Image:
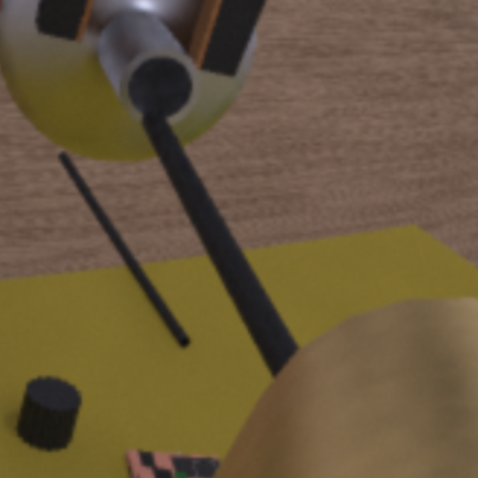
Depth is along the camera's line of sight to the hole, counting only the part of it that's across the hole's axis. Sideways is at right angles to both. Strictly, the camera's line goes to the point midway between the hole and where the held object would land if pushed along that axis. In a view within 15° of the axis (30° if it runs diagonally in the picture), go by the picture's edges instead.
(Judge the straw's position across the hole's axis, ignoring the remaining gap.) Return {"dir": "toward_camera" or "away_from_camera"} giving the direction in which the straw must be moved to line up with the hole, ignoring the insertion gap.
{"dir": "toward_camera"}

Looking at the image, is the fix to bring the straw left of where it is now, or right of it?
The fix is to bring it right.

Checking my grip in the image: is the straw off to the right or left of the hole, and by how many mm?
Left, 4.8 mm

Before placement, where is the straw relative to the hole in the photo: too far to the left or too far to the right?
It's too far to the left.
